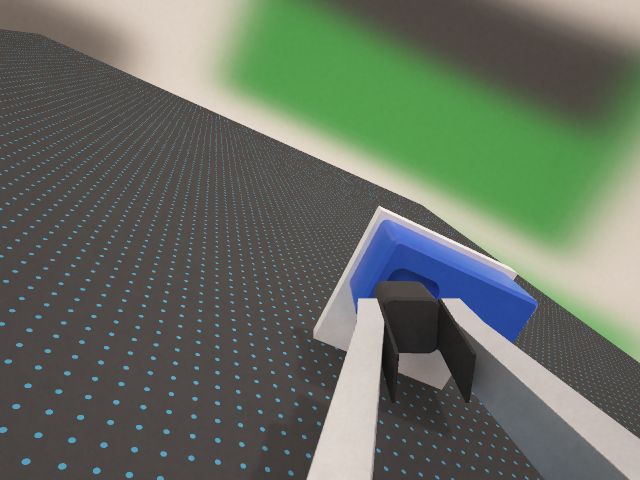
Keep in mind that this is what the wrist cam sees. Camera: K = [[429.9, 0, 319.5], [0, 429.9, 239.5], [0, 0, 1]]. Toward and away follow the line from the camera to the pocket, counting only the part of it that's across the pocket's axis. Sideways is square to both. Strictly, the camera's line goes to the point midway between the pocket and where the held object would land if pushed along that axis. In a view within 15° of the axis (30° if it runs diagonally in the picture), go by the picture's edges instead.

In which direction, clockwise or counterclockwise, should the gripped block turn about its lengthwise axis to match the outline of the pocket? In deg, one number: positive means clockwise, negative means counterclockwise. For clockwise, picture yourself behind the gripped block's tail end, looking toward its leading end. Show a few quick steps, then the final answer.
Across its leading end, its midline runs from (376,304) to (421,305)
Matched to the pocket, that would run from (378,295) to (419,314)
So it's rolled about 25° counterclockwise
So: 25

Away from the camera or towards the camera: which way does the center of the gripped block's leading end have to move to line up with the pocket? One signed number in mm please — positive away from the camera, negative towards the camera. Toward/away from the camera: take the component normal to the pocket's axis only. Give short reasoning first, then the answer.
Leading end at (399,304), pocket at (407,298)
Gap along the axis ≈ 12.3 mm
Pushed straight in, it lands at (393,291)
Its miss has a component of 11.7 px towards the camera
Scale that way ≈ 2.14 px/mm
Offset = 11.7 / 2.14 = 5.5 mm
So: 5.5

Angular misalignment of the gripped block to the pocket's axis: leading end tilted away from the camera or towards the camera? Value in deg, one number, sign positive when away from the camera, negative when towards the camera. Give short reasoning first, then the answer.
Leading end at (399,304)
20 mm back along its center line: (407,320)
If it were straight, that would be at (410,330)
The difference has a component of 9.5 px towards the camera
At about 2.54 px/mm, that's 9.5 / 2.54 = 3.7 mm
Its tail end leans asin(3.7 / 20) = 11° that way, so its leading end points away from the camera
So: 11

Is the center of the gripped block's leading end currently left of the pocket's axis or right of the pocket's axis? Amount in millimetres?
Left, 4.0 mm

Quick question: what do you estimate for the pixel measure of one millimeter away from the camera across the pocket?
2.1

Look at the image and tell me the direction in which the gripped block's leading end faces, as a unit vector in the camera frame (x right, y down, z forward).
[0.03, -0.13, 0.99]
